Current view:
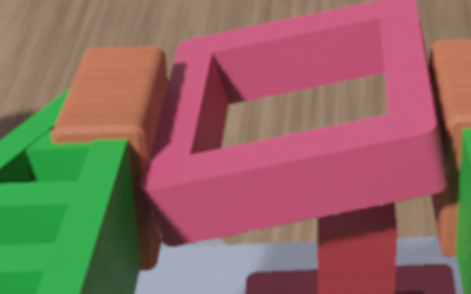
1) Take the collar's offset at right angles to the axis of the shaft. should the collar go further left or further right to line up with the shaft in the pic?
further right
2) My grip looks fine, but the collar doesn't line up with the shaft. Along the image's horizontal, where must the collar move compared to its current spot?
To the right of it.
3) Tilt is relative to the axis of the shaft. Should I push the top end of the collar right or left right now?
Right
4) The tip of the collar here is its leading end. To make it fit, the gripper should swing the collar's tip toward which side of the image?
Left
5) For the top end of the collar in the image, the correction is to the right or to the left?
right
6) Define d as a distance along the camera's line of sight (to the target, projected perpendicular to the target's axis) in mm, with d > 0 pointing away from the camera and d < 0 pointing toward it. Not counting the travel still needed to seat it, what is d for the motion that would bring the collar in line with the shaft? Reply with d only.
-3.2
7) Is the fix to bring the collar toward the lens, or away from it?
Toward the lens, 3.2 mm.
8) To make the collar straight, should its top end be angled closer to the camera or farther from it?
It should be angled closer to the camera.
